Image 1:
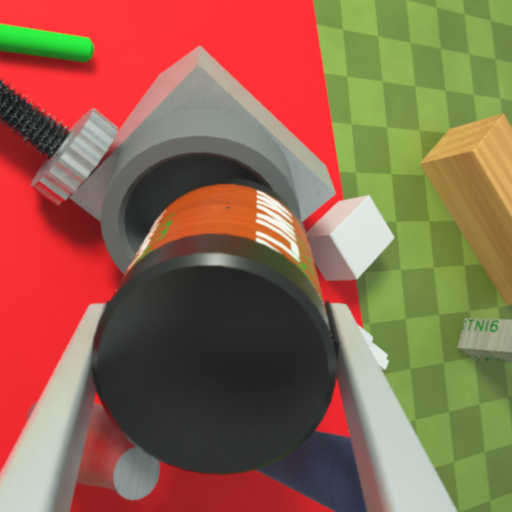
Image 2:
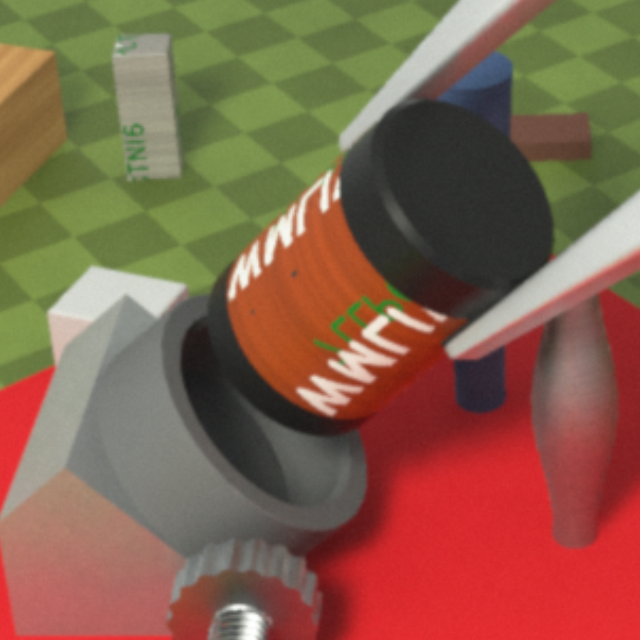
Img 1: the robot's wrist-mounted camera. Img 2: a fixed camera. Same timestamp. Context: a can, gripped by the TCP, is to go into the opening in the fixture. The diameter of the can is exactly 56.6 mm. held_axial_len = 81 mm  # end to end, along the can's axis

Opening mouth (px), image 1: (200, 227)
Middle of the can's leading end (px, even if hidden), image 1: (228, 254)
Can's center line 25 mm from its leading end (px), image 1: (225, 281)
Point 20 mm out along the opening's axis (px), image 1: (199, 257)
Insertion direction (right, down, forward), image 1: [0.01, -0.48, 0.87]
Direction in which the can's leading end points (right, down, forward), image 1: [0.07, -0.26, 0.96]
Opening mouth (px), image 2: (267, 408)
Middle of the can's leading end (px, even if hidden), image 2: (294, 346)
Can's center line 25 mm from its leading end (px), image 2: (345, 300)
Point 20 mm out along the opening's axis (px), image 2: (318, 368)
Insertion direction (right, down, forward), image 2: [-0.73, 0.59, 0.33]
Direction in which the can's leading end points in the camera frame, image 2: [-0.62, 0.55, 0.56]
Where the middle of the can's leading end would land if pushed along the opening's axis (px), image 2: (256, 376)
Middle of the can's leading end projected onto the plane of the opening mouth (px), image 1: (228, 232)
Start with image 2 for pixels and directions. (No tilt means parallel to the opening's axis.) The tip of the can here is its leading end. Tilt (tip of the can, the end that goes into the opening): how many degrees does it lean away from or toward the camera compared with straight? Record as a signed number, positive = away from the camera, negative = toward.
15°
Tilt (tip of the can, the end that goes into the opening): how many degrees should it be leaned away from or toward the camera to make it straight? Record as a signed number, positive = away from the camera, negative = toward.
-15°
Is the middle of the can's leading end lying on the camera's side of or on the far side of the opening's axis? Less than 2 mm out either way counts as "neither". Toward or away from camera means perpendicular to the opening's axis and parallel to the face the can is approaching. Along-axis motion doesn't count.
Far side
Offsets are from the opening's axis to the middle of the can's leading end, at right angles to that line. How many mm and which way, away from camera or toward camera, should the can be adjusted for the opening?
5.9 mm toward the camera.
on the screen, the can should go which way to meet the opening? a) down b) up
a
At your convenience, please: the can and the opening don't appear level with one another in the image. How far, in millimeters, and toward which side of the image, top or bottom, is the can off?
Toward the top, 8.6 mm
